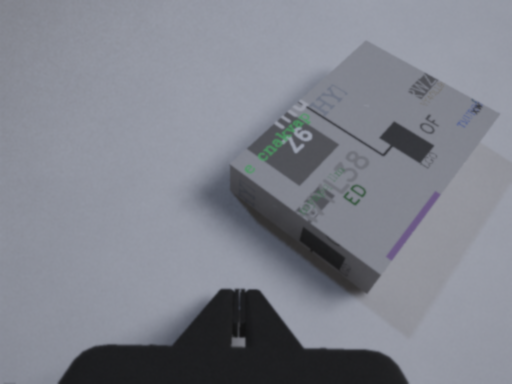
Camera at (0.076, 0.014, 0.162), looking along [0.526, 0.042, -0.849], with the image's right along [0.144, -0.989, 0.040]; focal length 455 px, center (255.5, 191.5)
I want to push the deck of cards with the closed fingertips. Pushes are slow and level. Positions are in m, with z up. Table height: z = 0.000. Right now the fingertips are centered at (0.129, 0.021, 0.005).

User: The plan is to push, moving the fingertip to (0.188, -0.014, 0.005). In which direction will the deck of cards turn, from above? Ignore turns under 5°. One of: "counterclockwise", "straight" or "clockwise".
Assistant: straight

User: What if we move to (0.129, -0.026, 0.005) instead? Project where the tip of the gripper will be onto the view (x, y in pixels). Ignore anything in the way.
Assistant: (371, 315)

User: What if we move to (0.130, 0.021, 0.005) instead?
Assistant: (240, 292)
